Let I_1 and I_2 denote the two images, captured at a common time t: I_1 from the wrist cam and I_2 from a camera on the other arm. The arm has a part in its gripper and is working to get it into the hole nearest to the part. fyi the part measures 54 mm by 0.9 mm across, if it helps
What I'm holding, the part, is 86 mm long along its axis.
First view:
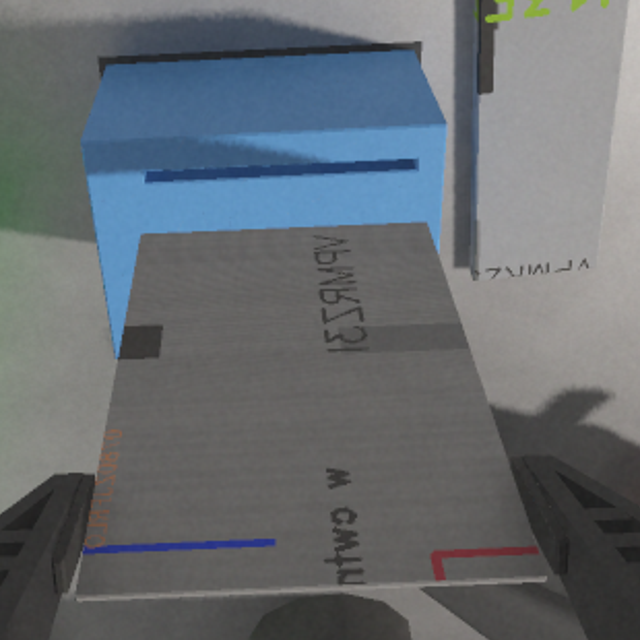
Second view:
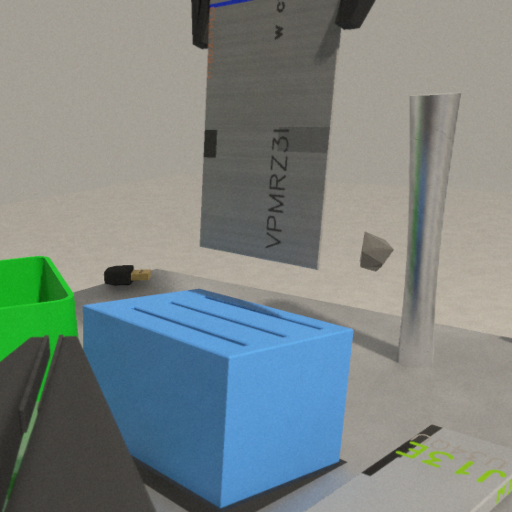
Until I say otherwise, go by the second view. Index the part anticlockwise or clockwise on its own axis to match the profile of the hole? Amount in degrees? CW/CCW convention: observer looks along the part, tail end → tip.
0 deg
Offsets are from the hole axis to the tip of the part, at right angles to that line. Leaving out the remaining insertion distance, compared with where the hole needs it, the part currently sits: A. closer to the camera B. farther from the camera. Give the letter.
A
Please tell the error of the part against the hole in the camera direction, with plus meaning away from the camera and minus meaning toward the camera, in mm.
-2.2 mm
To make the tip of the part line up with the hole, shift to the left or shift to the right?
right
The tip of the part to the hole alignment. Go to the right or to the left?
right
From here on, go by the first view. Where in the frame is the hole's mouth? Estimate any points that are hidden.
(280, 171)
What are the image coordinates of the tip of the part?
(283, 229)
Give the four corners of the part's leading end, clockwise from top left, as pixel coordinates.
(148, 233), (419, 221), (419, 225), (148, 237)
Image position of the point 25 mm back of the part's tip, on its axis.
(289, 301)
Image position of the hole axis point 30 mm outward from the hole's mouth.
(286, 244)
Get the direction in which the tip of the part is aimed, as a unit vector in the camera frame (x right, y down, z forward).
[-0.02, -0.55, 0.84]
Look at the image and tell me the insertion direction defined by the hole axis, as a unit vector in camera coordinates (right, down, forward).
[-0.02, -0.55, 0.84]
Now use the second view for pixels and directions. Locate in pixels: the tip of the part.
(254, 257)
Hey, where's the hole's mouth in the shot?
(257, 311)
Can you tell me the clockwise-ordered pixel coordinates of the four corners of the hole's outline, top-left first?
(200, 296), (205, 295), (324, 328), (319, 329)
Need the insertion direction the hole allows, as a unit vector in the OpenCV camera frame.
[-0.02, 0.96, 0.29]
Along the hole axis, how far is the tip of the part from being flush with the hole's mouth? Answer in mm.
18.8 mm
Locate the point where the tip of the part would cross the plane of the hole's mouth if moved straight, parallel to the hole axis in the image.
(250, 312)
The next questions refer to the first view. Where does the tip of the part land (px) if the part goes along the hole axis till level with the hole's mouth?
(280, 185)
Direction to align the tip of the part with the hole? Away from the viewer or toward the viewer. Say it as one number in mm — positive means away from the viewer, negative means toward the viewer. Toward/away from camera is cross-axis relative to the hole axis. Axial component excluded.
-3.2
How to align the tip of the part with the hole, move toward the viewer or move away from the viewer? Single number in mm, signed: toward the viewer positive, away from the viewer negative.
3.2
